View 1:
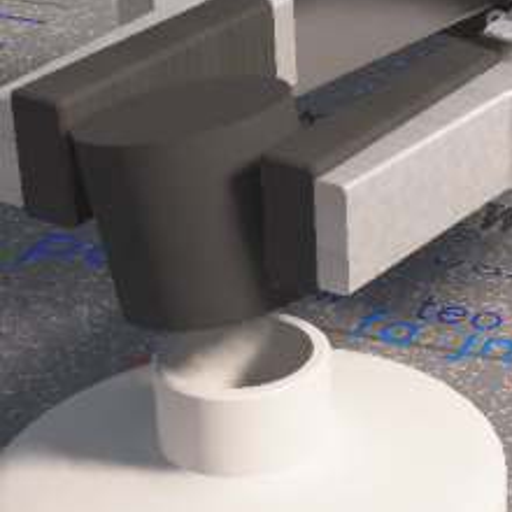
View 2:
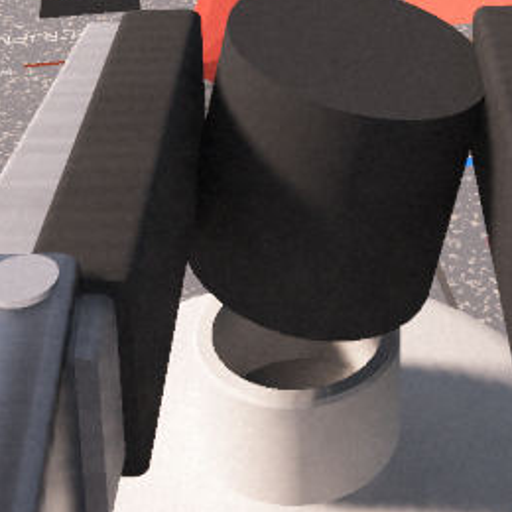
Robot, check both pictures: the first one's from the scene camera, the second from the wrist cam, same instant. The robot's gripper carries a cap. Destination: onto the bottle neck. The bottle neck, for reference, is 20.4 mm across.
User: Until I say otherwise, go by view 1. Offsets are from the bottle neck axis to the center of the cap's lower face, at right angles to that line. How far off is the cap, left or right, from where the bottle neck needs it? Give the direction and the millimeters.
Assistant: 1.0 mm left
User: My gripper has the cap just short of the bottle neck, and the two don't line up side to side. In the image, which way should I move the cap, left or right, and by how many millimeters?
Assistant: Right, 1.0 mm
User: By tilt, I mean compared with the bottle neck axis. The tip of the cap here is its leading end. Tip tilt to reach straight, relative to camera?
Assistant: 9° away from the camera.
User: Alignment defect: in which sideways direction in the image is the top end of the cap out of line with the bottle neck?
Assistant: Left
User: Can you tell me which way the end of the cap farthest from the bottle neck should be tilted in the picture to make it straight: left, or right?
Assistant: Right
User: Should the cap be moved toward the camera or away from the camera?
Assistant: toward the camera
